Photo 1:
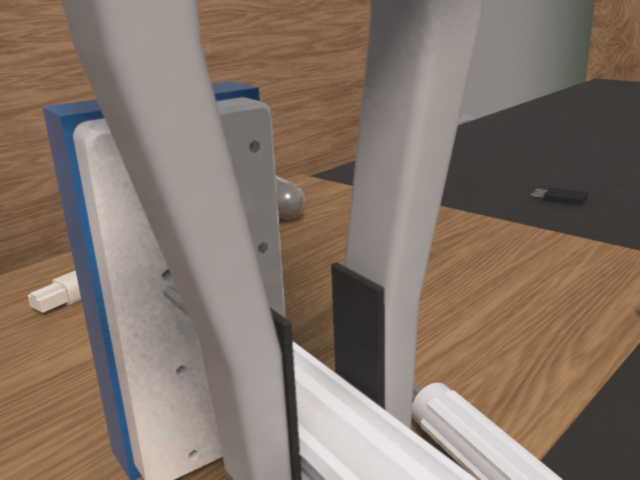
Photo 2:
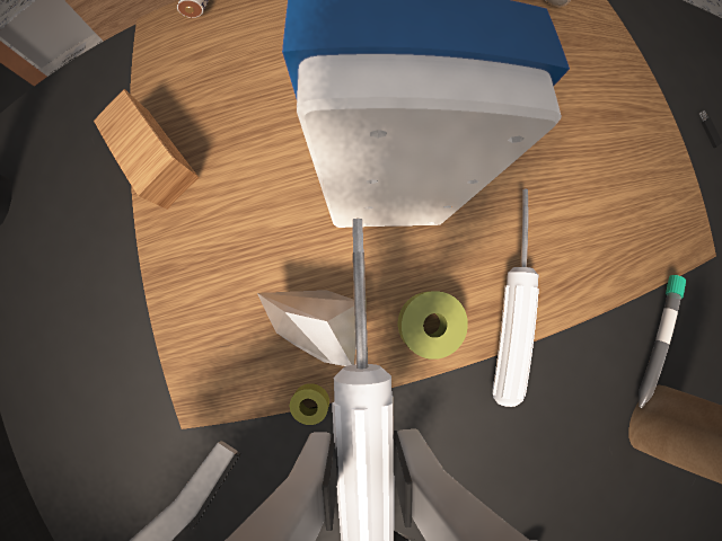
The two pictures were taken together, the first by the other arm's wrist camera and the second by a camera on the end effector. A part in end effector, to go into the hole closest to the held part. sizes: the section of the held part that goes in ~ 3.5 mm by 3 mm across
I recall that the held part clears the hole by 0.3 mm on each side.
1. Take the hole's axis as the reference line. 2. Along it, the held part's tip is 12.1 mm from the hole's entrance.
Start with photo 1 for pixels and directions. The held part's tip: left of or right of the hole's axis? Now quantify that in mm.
left, 5 mm
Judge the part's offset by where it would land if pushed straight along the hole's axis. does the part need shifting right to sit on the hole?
yes
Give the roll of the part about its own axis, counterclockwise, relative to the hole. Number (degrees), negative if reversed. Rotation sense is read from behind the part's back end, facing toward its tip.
0
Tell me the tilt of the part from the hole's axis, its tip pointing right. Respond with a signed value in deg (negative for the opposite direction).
0
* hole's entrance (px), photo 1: (168, 275)
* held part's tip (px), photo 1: (168, 290)
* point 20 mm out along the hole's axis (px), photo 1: (197, 299)
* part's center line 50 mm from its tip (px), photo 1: (258, 370)
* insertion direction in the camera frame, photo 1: [-0.57, -0.29, 0.77]
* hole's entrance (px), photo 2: (372, 181)
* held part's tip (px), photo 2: (357, 219)
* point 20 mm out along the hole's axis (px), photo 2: (374, 245)
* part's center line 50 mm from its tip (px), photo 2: (362, 388)
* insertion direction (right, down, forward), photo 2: [-0.03, -1.00, 0.07]
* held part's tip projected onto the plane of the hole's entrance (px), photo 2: (356, 180)
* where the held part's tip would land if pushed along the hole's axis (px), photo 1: (151, 276)
